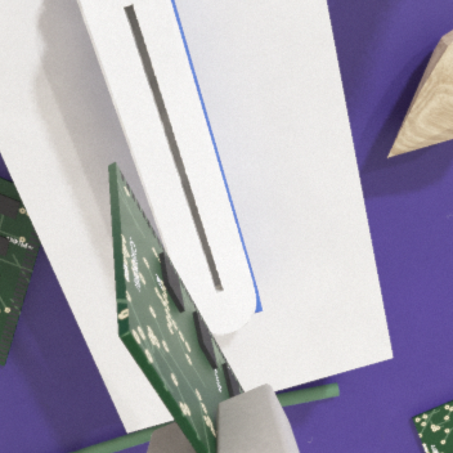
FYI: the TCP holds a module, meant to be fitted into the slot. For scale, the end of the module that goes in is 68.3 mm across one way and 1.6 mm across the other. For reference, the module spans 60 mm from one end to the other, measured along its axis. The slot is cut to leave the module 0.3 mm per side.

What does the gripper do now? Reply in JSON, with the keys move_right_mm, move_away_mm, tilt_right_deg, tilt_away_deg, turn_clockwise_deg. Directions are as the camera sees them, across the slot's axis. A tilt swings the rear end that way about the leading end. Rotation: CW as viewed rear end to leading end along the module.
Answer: {"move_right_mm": -2.8, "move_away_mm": -19.4, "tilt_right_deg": -5, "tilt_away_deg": -6, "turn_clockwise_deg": 9}
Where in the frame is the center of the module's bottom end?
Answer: (194, 309)
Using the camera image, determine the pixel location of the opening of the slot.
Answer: (178, 164)
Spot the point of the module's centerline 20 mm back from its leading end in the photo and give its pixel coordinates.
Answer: (205, 360)
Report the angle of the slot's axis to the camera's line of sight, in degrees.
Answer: 13.1
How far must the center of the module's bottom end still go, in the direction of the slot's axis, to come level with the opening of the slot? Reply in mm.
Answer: Unclear from nearly end-on: roughly 27 to 48 mm. A side view would help.
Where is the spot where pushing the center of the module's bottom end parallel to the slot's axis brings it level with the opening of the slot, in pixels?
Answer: (191, 243)
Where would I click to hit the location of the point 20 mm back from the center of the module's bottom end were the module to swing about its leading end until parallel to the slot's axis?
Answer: (195, 351)
